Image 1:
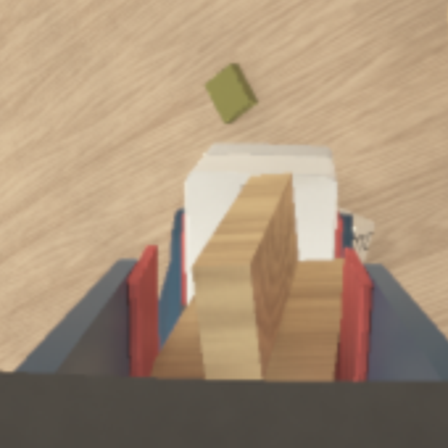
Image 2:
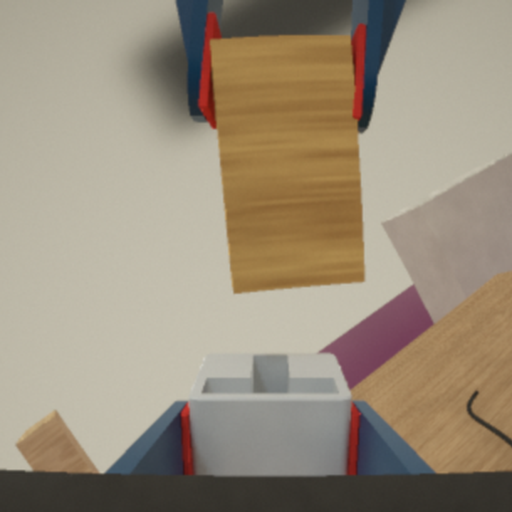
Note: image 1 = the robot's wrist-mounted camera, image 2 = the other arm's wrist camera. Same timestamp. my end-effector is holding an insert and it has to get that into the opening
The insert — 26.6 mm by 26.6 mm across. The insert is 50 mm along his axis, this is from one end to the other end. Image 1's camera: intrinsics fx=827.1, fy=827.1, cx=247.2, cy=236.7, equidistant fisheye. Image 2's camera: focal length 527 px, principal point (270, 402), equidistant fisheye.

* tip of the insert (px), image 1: (277, 242)
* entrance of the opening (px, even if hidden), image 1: (259, 246)
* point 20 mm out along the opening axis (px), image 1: (253, 274)
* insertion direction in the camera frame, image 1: [0.08, -0.26, 0.96]
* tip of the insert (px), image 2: (290, 276)
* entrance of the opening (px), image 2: (270, 372)
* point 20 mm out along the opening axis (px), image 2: (270, 281)
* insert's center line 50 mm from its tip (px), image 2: (273, 53)
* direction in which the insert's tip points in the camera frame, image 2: [0.08, 0.91, 0.41]
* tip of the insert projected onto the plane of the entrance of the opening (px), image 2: (289, 363)
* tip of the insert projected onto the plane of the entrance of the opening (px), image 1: (281, 217)
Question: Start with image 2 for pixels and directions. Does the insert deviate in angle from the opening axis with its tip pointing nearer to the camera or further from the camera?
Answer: further
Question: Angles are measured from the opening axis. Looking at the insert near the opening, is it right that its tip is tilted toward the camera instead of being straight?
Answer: No
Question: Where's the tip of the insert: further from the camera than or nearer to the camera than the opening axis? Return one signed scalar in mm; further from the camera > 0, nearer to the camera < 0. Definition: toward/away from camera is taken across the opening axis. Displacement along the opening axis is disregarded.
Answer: 6.8
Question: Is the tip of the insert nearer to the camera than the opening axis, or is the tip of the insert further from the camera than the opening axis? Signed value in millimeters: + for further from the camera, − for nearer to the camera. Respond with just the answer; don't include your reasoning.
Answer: 6.8
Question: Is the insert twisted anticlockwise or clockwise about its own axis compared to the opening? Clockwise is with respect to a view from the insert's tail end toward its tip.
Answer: anticlockwise
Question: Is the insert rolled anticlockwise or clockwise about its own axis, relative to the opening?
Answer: anticlockwise
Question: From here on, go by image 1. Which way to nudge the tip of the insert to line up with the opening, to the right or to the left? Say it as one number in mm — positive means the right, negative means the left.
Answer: -4.7
